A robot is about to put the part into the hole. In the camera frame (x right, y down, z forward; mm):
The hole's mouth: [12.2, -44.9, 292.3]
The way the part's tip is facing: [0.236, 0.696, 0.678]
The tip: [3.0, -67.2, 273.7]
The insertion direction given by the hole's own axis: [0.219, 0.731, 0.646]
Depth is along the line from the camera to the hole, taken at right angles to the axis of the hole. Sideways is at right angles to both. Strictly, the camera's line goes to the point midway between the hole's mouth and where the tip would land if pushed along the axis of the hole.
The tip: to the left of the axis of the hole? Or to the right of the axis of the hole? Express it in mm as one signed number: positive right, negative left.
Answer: -2.6
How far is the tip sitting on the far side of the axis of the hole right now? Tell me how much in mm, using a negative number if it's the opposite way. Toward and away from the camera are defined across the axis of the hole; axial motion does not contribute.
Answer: 1.1
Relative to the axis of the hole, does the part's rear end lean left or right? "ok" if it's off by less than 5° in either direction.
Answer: ok
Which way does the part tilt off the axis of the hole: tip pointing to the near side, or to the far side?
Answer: Far side
